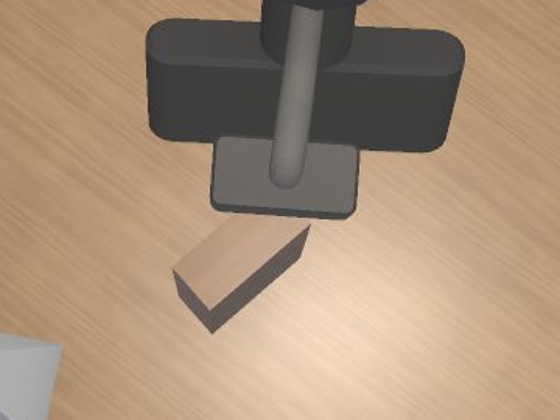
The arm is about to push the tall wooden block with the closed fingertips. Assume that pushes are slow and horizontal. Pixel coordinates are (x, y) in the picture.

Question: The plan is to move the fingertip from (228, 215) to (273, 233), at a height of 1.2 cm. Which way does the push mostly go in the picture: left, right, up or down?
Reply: right

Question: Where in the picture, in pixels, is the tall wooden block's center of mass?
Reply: (240, 262)

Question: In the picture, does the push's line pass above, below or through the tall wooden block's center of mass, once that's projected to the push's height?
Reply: Above it

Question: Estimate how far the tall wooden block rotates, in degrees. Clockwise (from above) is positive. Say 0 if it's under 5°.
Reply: 24
